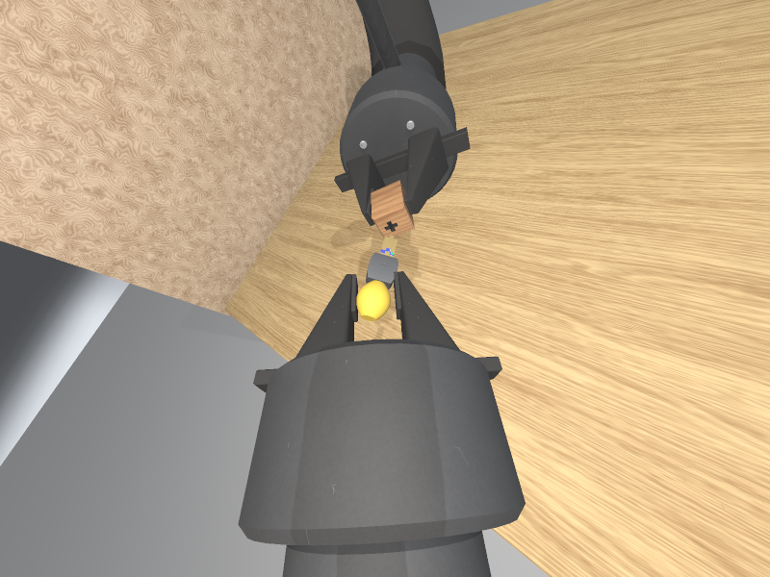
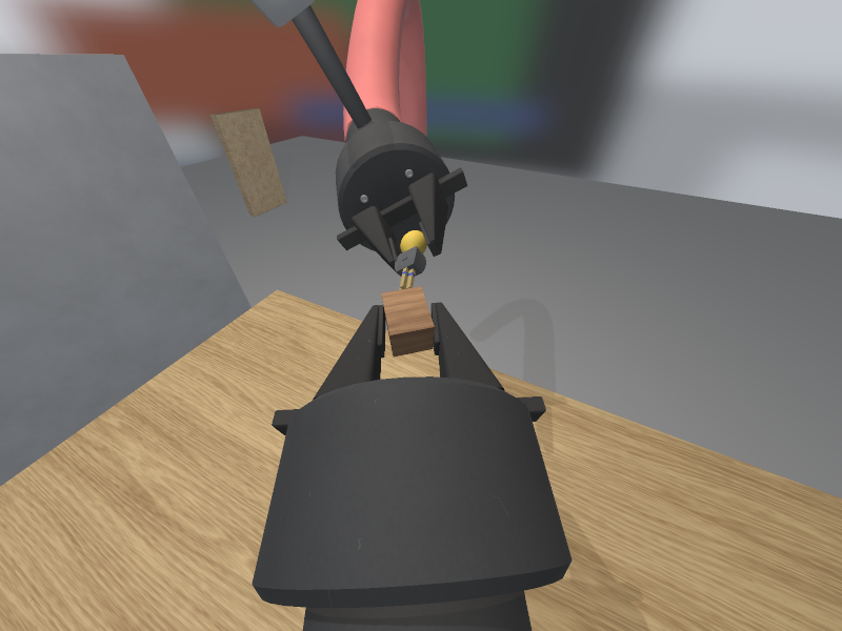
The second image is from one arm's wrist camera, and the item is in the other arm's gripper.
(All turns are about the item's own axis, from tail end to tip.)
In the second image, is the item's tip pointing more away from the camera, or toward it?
Toward

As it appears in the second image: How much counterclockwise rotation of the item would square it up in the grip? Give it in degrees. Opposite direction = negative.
-10
